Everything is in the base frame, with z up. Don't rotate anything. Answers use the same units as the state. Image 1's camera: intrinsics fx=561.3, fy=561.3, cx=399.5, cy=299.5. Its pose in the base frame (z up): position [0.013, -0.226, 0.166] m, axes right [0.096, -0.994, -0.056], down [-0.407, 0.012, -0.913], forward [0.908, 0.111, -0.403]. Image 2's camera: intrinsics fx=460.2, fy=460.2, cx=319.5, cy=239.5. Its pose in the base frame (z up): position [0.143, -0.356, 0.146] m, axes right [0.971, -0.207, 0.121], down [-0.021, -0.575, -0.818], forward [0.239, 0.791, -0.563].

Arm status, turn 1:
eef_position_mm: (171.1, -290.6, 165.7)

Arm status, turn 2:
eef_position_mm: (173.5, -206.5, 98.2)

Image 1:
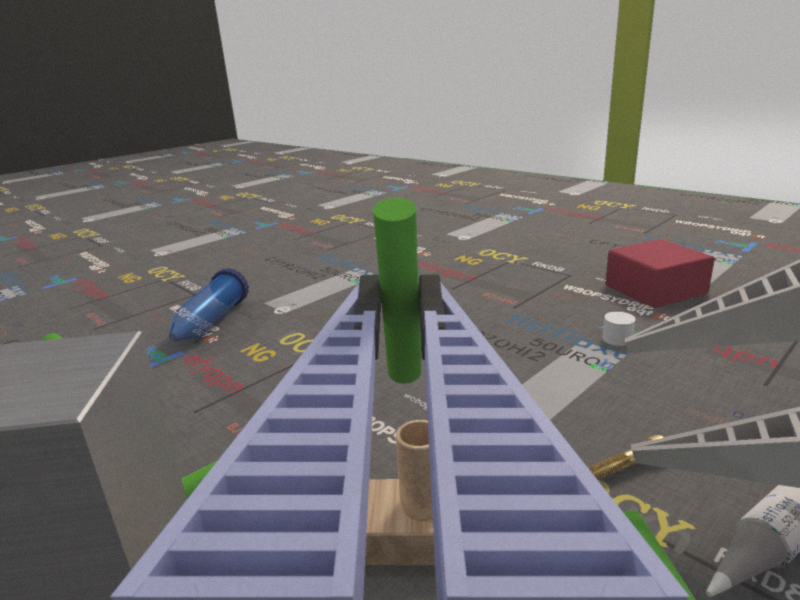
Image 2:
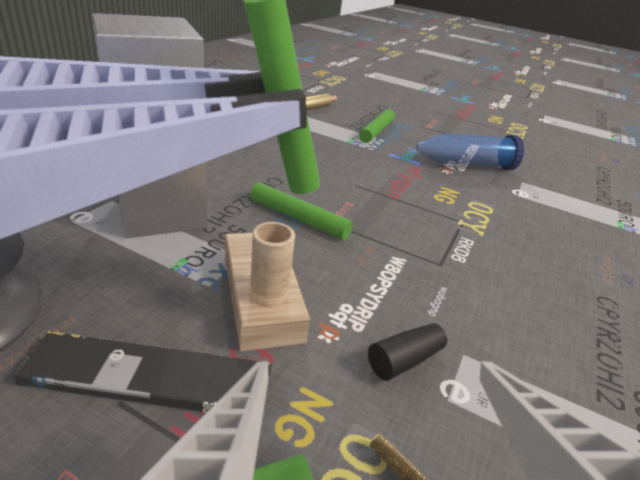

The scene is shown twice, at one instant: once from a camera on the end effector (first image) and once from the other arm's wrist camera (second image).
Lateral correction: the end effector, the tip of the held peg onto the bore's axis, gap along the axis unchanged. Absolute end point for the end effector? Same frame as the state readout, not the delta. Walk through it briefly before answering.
Now at (173.5, -206.5, 98.2)
Move by (-11.2, -5.0, 0.0)
x: 173.5 - 11.2 = 162.3
y: -206.5 - 5.0 = -211.5
z: 98.2 + 0.0 = 98.2
Answer: (162.3, -211.5, 98.2)
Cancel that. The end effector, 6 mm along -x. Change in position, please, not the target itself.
(-6.0, 0.0, 0.0)
